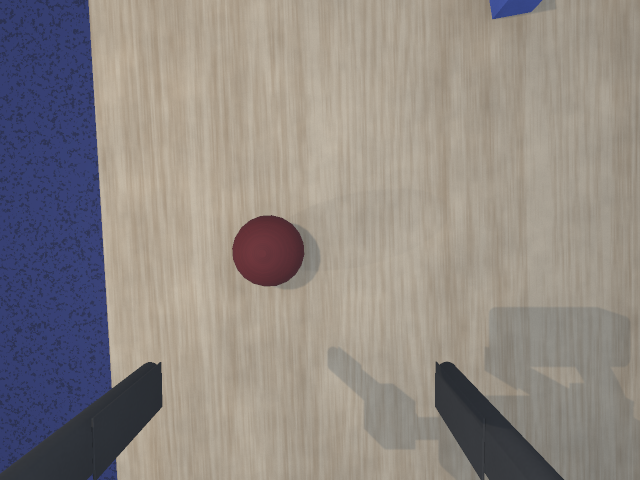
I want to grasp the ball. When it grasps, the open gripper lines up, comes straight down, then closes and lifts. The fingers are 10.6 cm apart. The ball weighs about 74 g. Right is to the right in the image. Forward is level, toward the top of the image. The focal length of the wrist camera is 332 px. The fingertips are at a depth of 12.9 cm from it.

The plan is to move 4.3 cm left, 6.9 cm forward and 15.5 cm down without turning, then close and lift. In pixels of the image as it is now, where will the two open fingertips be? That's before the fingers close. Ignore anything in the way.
(198, 218) and (323, 217)

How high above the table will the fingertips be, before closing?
3.8 cm

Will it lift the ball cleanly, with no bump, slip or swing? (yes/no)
no

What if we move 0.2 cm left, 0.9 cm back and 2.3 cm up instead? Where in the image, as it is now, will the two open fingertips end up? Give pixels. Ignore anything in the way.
(120, 444) and (452, 444)
